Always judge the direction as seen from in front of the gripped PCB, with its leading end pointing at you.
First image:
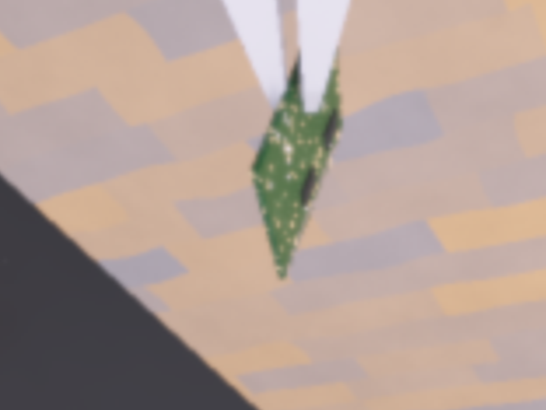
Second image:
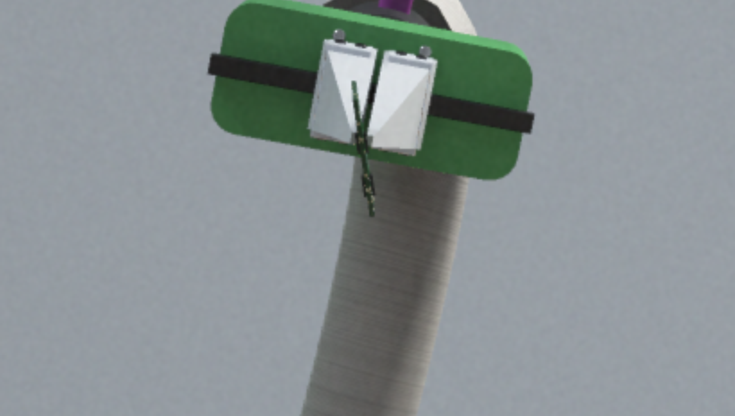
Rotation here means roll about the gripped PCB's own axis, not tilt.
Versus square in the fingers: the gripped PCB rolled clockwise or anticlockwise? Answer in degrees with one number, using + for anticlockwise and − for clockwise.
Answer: 19
